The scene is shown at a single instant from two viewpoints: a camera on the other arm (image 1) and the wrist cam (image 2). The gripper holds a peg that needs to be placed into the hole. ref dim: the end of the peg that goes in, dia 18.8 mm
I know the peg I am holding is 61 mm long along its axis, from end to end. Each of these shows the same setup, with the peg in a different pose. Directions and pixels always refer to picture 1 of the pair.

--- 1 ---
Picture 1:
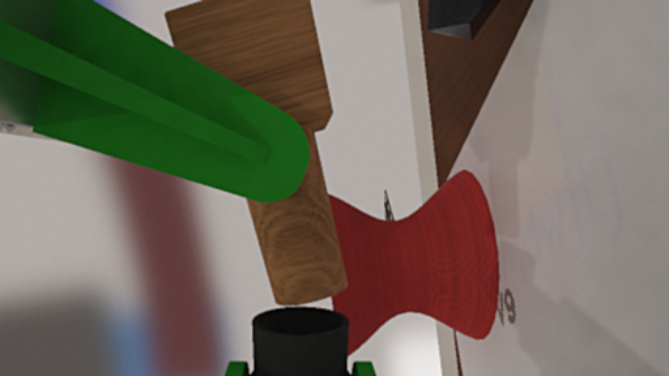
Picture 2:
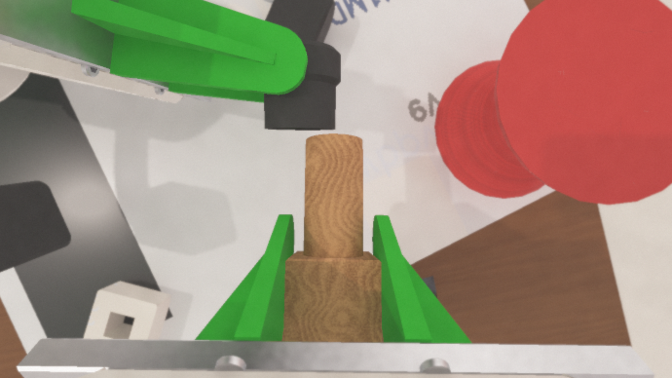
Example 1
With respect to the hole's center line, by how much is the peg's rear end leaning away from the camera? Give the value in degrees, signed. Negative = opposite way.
0
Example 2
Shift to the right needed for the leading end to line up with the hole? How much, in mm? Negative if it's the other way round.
-2.5
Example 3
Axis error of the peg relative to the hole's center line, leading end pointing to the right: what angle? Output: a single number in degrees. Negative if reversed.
14
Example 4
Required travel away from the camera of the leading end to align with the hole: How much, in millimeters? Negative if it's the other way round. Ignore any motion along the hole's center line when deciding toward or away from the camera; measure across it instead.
-10.8
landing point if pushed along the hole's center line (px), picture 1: (311, 306)
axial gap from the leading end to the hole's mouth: 3.8 mm

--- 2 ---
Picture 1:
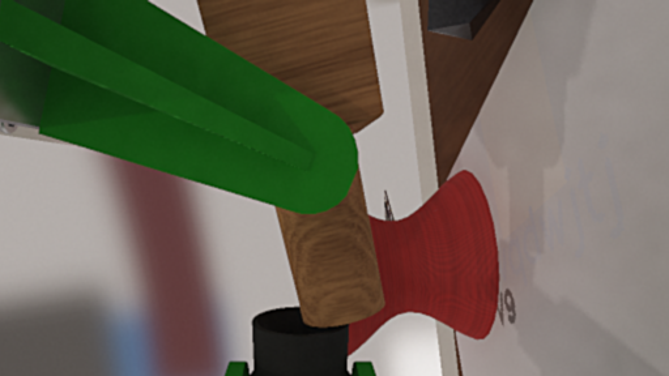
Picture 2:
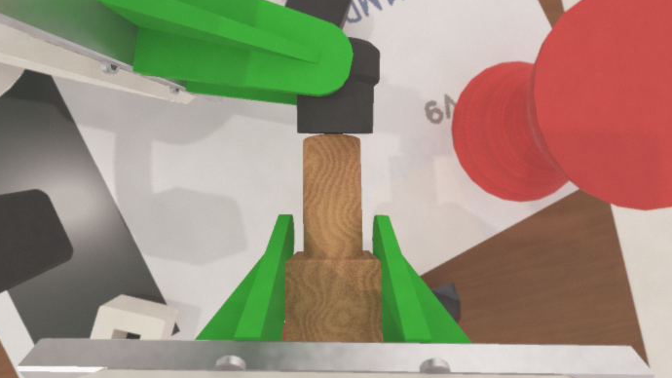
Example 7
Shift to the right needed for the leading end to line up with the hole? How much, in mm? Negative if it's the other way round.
-9.8
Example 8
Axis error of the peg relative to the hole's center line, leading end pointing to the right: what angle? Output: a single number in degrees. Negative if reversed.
14
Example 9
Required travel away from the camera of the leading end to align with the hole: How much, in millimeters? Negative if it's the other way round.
0.0
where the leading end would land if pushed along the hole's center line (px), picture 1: (343, 320)
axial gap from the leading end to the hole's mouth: 2.4 mm

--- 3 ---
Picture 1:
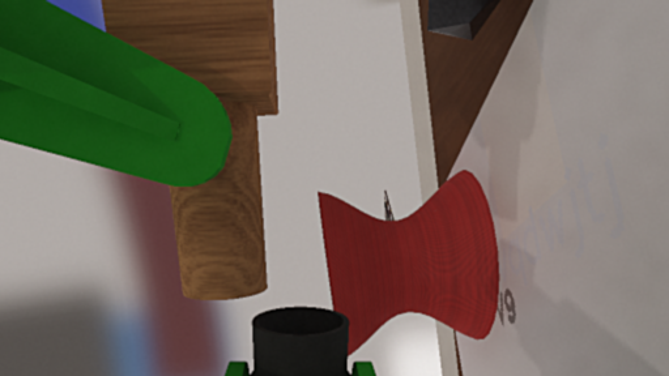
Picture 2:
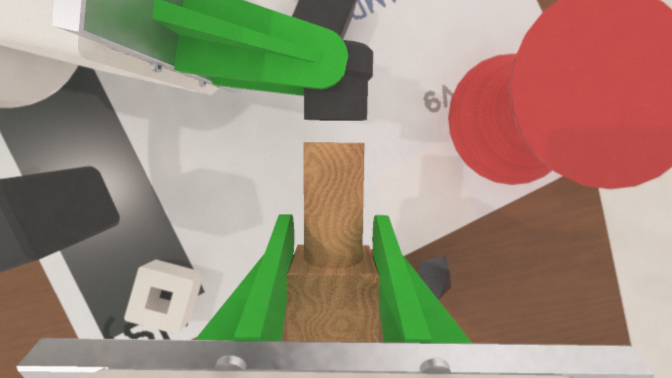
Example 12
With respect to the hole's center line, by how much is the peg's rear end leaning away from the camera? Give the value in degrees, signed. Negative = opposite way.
0
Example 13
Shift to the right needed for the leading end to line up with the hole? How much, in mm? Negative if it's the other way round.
16.7
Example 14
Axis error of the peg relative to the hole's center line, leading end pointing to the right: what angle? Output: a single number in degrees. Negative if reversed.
2
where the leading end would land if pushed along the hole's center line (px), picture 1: (227, 320)
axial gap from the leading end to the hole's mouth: 7.3 mm

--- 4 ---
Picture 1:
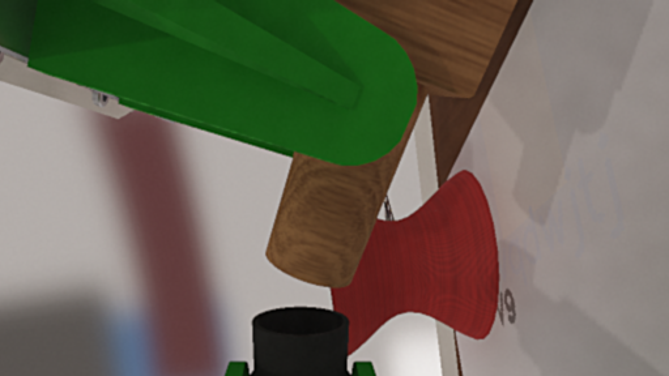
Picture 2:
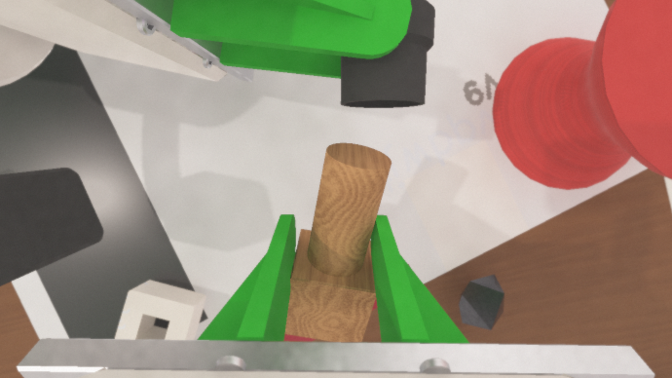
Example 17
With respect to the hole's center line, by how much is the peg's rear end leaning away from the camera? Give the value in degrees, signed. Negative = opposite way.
-10
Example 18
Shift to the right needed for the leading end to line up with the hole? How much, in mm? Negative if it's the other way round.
-1.8
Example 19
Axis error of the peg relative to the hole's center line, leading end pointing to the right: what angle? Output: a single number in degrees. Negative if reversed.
-18
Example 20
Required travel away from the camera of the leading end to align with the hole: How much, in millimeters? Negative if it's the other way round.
5.8
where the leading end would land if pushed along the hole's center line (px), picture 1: (308, 328)
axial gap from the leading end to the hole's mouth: 13.8 mm

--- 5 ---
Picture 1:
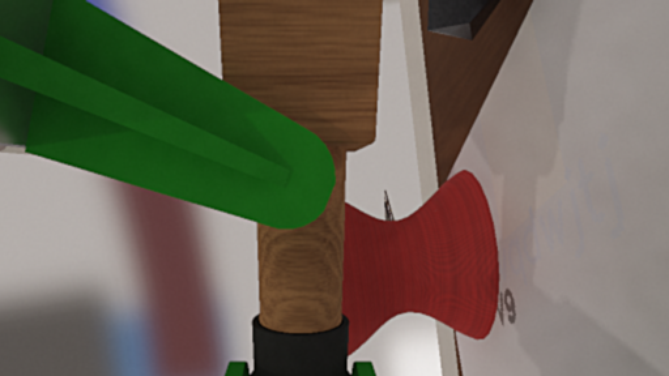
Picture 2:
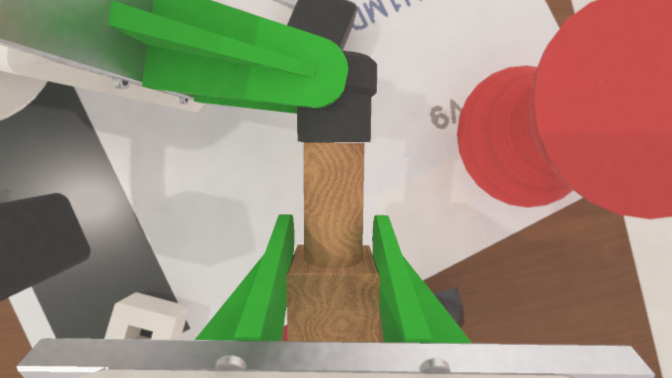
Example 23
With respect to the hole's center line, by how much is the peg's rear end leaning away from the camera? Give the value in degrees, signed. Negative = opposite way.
0
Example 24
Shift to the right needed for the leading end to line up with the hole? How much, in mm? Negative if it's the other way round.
0.0
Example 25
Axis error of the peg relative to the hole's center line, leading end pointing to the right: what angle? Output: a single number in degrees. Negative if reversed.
0
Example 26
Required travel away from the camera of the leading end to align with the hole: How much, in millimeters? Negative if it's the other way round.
0.0
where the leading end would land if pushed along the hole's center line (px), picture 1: (300, 319)
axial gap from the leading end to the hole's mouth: 0.2 mm
